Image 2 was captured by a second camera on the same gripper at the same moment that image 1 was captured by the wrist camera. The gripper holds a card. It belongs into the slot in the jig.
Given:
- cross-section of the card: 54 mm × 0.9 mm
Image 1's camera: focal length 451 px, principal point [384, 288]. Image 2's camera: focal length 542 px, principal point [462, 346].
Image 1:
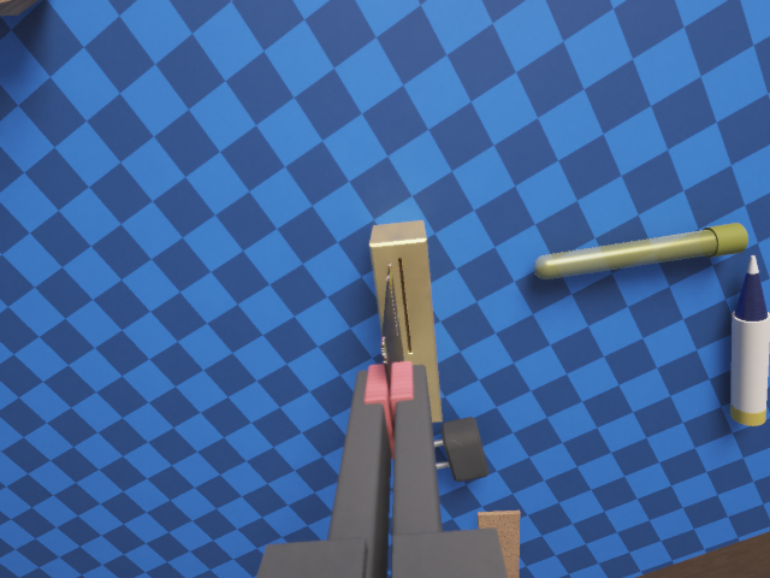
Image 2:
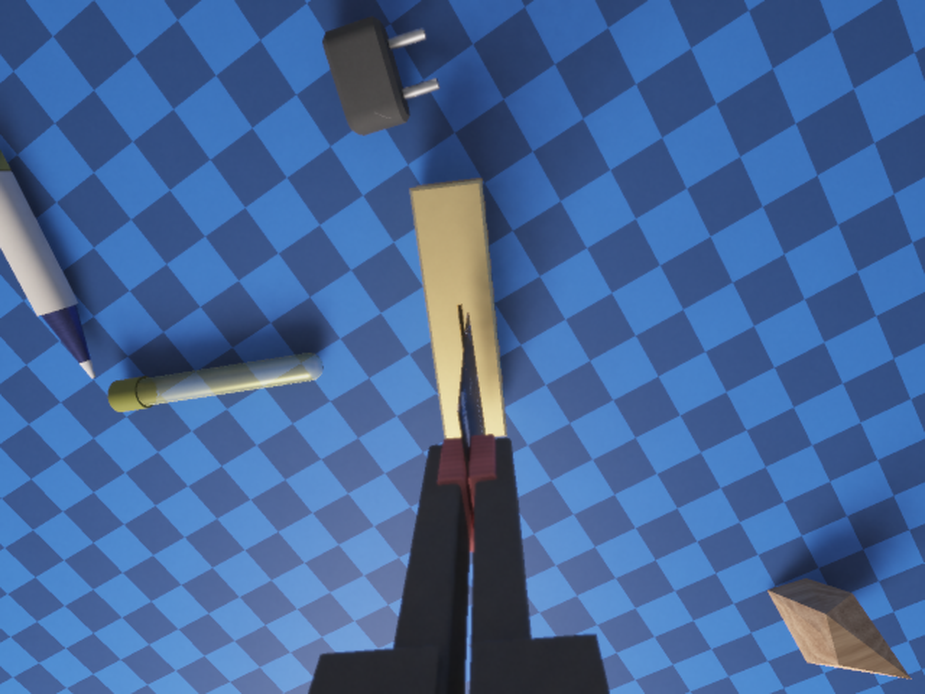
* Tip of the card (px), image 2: [476, 373]
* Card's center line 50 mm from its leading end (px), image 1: [395, 362]
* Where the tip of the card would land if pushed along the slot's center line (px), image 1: [396, 306]
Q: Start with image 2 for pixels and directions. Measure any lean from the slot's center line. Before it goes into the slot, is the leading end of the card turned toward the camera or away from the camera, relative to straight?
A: toward
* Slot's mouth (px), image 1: [405, 308]
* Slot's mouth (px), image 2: [466, 365]
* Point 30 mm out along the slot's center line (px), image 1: [405, 336]
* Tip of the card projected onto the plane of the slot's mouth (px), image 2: [476, 367]
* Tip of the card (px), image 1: [396, 312]
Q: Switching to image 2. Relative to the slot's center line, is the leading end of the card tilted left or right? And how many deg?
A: 0°
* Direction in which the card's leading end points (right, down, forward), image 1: [0.04, -0.35, 0.93]
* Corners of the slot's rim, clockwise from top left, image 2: [457, 306], [461, 305], [475, 420], [471, 421]
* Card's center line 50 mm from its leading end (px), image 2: [474, 433]
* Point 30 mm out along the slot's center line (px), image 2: [464, 393]
